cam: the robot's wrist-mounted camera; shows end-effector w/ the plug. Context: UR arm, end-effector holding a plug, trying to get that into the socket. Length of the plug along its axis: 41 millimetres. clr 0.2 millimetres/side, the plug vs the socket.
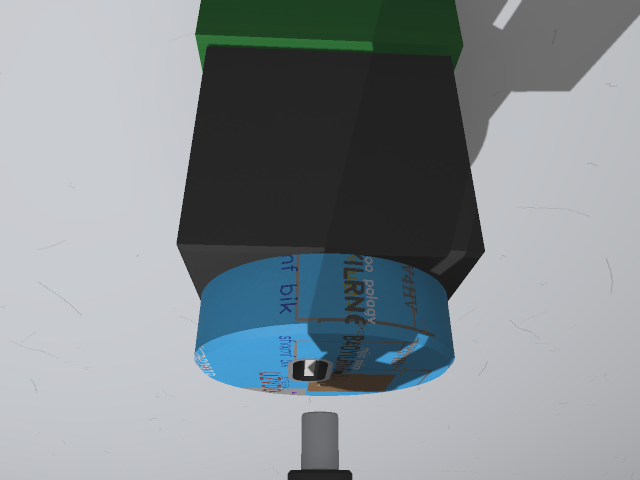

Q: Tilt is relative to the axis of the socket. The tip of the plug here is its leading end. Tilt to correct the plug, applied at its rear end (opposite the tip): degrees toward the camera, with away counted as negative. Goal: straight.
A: 2°
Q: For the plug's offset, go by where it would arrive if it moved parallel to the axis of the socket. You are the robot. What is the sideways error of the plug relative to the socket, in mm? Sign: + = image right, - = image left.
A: +2.4 mm
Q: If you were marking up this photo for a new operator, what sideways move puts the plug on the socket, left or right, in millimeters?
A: Left, 2.4 mm
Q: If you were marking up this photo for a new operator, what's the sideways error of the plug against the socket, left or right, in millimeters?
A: Right, 2.4 mm
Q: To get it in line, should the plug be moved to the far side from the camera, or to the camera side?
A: To the far side from the camera, 2.3 mm.
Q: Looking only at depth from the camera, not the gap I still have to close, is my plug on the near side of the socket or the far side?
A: It's on the near side.
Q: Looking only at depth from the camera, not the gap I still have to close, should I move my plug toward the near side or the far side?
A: Toward the far side.
